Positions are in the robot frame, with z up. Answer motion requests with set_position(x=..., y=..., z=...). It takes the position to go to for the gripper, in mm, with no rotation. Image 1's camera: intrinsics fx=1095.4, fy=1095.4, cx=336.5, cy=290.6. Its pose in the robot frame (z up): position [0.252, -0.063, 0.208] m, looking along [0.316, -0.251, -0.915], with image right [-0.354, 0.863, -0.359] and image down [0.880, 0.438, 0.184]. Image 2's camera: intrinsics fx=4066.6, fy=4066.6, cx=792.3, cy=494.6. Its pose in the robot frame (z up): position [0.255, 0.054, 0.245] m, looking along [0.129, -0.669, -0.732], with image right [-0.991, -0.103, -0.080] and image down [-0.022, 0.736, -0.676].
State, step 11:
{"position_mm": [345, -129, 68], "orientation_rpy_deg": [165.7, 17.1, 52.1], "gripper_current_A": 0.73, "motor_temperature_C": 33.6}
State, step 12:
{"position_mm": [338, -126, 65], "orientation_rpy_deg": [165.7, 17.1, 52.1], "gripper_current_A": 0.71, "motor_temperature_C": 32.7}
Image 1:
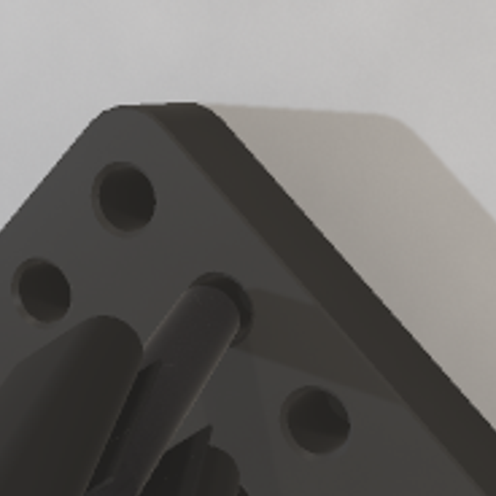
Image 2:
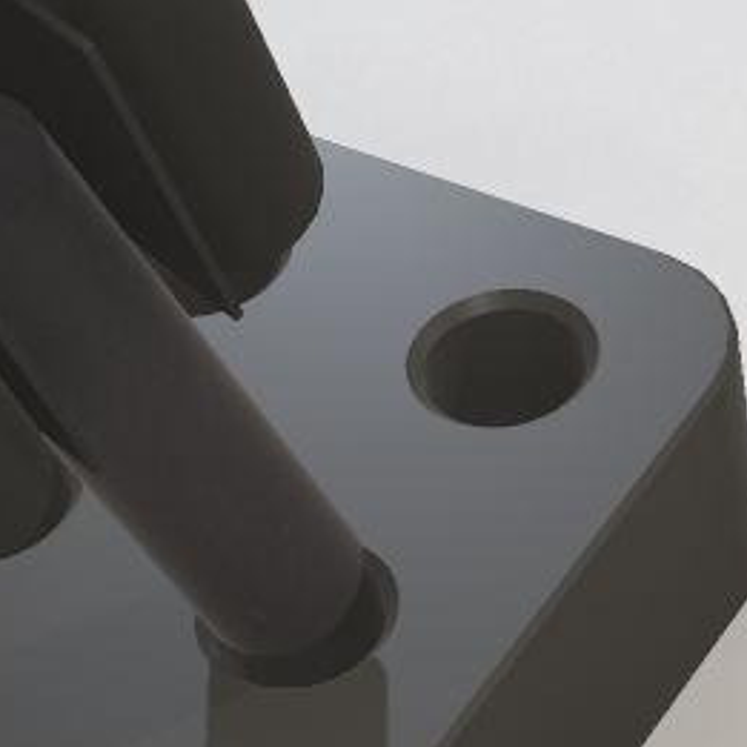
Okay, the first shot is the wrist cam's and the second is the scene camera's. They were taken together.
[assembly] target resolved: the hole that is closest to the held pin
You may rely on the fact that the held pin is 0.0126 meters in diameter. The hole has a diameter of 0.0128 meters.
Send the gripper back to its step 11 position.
set_position(x=345, y=-129, z=68)
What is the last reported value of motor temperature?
32.7 C
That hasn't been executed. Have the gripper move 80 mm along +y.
set_position(x=338, y=-46, z=65)
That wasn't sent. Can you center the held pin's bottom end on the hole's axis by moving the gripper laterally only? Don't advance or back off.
set_position(x=337, y=-126, z=65)
